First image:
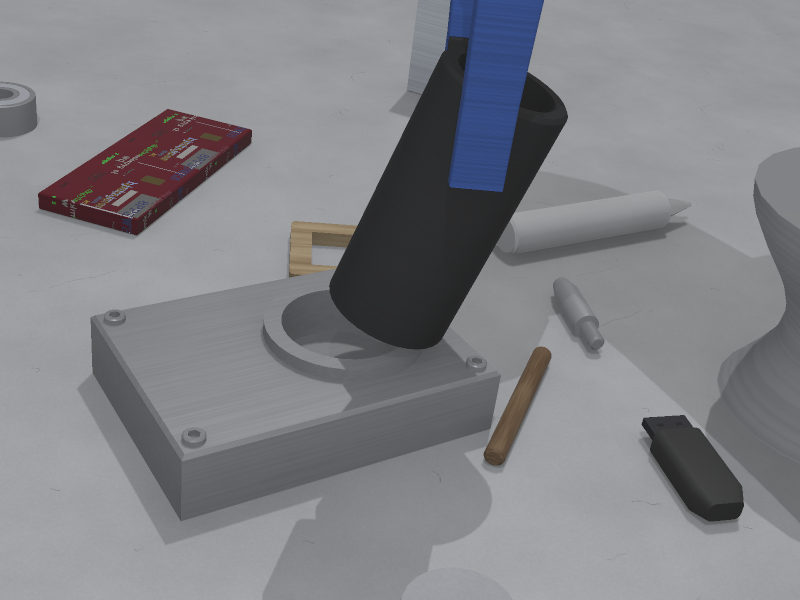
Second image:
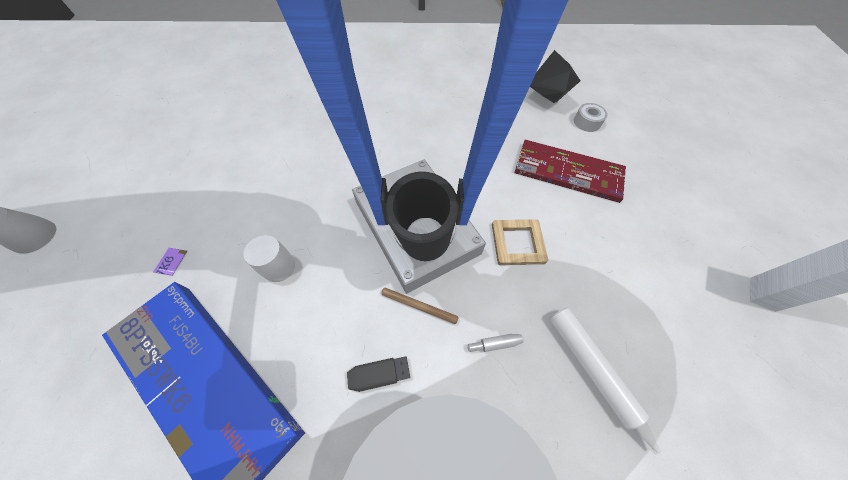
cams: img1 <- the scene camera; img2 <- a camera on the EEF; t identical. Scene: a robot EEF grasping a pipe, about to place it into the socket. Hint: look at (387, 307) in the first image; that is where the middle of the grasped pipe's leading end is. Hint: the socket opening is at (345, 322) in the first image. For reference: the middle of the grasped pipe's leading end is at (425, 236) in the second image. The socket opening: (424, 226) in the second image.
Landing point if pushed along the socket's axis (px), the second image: (425, 240)
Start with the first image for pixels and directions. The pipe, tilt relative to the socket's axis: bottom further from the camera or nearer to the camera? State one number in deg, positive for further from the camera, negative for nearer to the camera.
1
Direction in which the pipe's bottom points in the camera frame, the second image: [0.02, 0.19, 0.98]
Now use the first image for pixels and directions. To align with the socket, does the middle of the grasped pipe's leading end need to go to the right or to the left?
Left
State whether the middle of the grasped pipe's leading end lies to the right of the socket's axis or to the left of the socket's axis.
Right
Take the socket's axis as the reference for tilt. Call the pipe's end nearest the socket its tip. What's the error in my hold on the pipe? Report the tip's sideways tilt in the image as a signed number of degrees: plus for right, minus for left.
-18°
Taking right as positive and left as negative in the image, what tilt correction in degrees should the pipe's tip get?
18°
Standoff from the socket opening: 5.8 mm
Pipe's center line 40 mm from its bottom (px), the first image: (445, 198)
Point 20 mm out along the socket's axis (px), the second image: (424, 212)
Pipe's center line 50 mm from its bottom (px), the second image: (423, 219)
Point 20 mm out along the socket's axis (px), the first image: (351, 264)
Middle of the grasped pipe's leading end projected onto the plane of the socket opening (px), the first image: (385, 323)
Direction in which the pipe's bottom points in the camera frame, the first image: [-0.41, 0.76, 0.49]
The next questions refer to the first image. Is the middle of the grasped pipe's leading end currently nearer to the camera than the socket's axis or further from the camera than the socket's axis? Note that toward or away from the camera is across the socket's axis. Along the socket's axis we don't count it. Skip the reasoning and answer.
Further
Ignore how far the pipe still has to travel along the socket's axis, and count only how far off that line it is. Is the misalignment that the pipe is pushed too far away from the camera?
Yes
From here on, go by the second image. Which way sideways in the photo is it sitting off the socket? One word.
right
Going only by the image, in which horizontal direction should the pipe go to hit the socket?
Leftward
